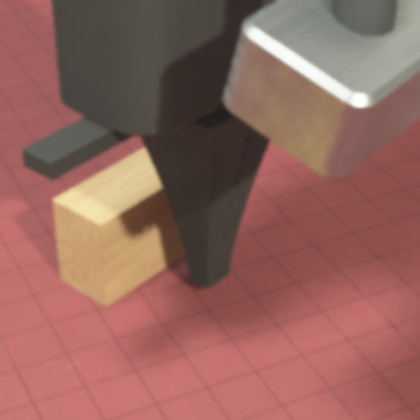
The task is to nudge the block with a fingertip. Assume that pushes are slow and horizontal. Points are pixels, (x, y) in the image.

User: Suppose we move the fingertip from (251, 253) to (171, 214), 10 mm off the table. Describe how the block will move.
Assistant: It slides, and turns counterclockwise by about 30° (seen from above).
